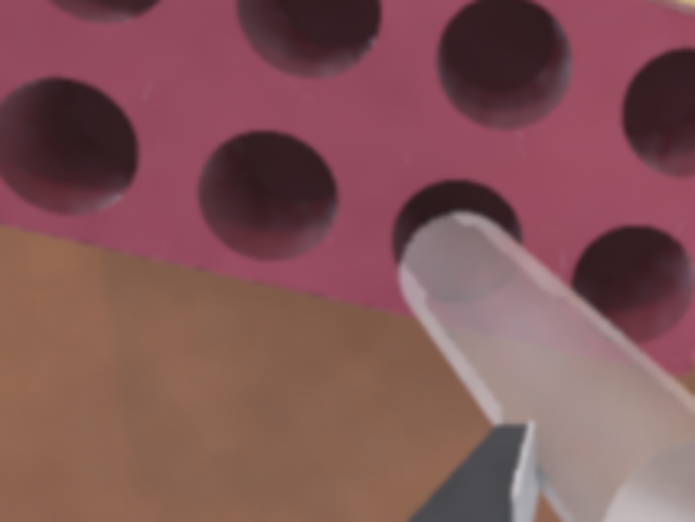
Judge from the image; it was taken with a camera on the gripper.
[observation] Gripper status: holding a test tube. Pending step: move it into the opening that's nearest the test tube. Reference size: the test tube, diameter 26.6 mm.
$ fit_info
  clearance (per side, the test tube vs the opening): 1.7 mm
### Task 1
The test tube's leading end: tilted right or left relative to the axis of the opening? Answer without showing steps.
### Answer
Left
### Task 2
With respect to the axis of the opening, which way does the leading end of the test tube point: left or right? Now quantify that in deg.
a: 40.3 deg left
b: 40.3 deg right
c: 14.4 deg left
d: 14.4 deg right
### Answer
c
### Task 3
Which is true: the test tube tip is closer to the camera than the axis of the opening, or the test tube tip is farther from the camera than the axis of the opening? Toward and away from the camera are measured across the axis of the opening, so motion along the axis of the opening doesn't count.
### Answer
Farther
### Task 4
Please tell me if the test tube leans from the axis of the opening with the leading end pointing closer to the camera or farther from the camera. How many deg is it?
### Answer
1.2 deg farther
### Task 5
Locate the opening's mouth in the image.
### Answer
[457, 242]
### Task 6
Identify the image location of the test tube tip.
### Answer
[458, 270]
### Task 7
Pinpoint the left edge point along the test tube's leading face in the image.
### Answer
[404, 272]
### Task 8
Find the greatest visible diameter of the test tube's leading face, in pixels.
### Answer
107
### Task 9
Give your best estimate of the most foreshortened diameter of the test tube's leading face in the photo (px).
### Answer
98
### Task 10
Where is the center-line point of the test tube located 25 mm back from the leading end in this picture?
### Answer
[487, 303]
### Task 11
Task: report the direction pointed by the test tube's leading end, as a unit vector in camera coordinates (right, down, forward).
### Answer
[-0.40, -0.28, 0.87]
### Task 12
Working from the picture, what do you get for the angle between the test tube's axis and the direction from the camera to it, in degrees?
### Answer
21.4
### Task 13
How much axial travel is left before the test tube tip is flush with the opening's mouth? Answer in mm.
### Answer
Hard to tell at this size: about 0 to 24 mm. A closer look would settle it.
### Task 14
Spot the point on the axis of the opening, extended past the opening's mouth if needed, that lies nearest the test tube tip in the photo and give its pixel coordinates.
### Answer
[457, 251]
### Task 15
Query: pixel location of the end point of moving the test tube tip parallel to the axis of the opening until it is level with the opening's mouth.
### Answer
[458, 260]
